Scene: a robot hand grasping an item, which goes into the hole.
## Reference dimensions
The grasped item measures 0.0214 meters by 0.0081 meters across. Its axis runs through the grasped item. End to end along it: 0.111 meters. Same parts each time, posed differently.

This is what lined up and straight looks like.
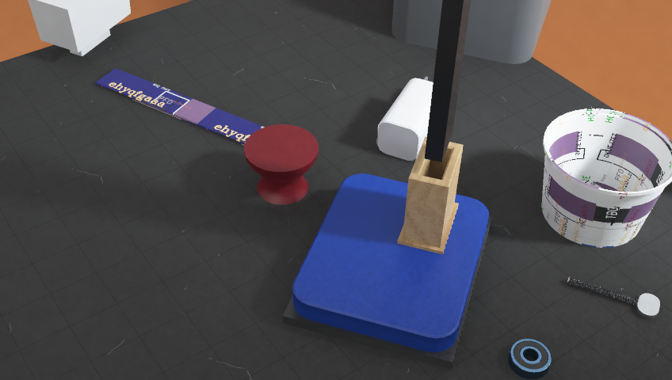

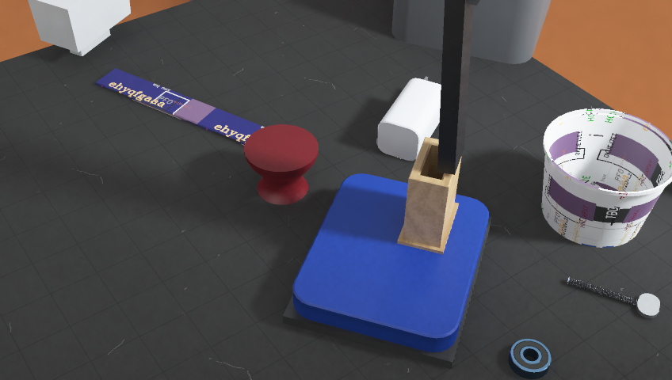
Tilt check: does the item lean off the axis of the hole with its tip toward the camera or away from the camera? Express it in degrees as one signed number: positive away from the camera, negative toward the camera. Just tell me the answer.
-4
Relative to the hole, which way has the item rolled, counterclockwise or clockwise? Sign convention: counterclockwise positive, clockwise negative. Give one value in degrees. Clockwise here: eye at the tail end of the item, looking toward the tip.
0
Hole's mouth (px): x=436, y=160
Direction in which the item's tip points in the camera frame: [0.04, 0.78, 0.62]

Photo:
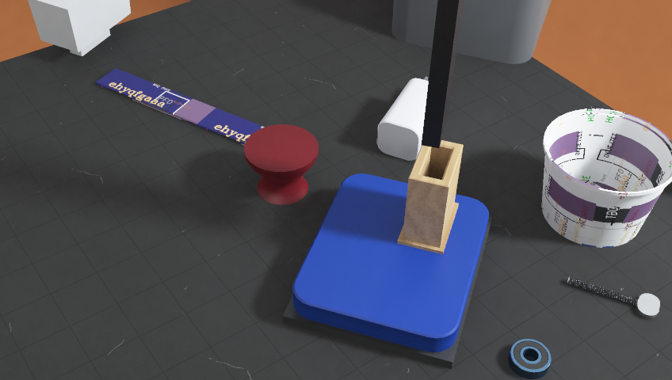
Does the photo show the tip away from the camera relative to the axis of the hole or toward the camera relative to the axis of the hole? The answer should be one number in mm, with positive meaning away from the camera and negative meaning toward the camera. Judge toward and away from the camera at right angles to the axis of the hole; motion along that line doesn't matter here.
-1
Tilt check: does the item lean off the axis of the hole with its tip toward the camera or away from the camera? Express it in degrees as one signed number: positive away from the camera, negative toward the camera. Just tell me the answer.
0
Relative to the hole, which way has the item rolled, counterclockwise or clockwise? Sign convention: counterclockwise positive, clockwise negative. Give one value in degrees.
3
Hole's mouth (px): x=436, y=160
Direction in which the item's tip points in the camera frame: [-0.02, 0.74, 0.67]

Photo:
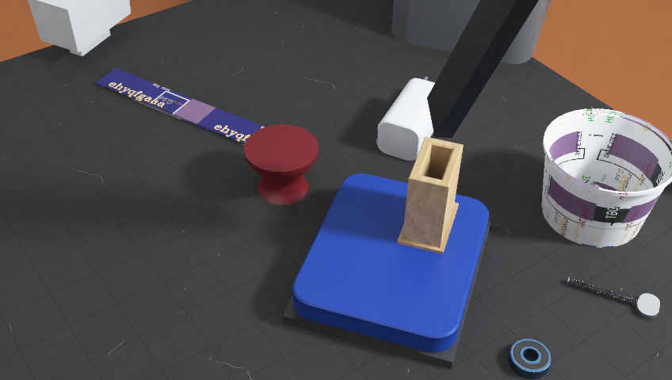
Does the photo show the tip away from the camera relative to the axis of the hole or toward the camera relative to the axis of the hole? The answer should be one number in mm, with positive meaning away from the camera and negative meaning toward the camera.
-1
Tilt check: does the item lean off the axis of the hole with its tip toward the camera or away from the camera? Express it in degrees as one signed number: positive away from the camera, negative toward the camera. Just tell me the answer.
13
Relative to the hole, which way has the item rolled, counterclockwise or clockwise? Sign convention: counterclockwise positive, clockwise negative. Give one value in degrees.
27
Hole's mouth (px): x=436, y=160
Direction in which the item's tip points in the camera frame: [-0.24, 0.51, 0.83]

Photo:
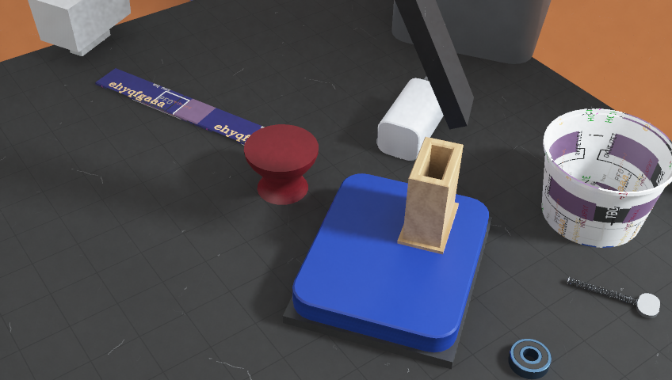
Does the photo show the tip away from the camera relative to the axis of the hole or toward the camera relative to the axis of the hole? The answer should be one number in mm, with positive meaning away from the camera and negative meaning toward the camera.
-1
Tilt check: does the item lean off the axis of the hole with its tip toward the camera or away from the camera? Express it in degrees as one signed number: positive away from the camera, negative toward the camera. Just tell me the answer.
-2
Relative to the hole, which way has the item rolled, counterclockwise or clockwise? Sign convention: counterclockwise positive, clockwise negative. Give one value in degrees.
4
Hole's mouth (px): x=436, y=160
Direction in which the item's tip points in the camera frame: [0.40, 0.74, 0.54]

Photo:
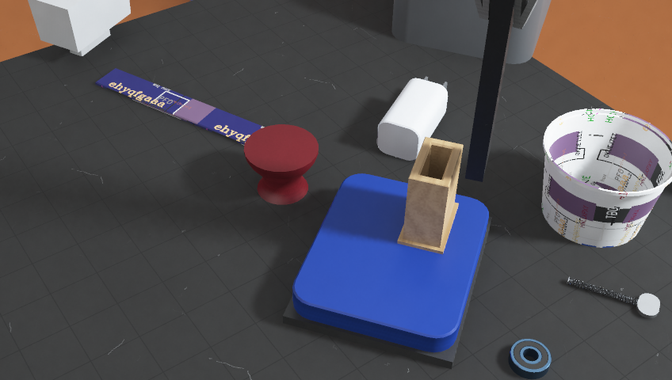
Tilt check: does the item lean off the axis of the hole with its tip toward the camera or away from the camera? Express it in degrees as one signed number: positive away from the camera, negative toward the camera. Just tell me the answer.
6
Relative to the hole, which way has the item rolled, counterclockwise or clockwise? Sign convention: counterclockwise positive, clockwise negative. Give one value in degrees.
2
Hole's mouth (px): x=436, y=160
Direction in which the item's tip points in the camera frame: [0.01, 0.67, 0.75]

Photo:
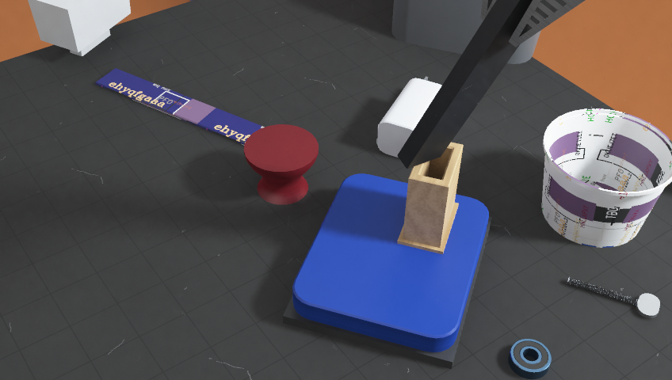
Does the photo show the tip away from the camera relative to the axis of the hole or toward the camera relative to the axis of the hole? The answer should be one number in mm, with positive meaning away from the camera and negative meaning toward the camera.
-2
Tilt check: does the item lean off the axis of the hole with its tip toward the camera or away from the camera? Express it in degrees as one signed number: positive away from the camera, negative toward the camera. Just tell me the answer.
7
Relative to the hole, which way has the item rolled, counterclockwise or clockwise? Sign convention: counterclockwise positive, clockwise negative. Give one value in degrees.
-36
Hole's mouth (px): x=436, y=160
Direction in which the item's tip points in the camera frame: [-0.33, 0.57, 0.75]

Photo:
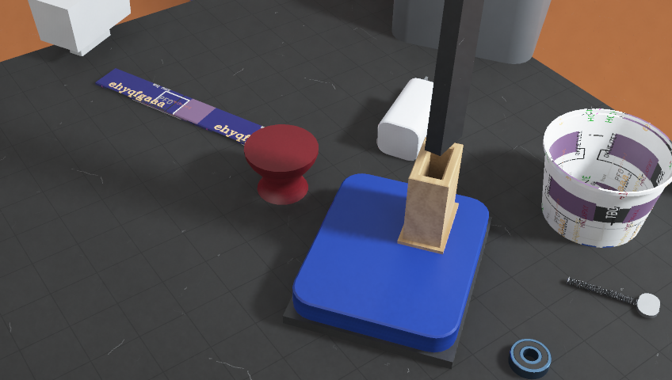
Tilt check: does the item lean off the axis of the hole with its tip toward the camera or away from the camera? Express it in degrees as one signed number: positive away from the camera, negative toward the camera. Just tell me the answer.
-7
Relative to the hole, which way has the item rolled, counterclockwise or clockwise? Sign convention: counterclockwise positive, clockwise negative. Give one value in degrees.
-16
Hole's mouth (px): x=436, y=160
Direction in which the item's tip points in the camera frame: [-0.05, 0.81, 0.58]
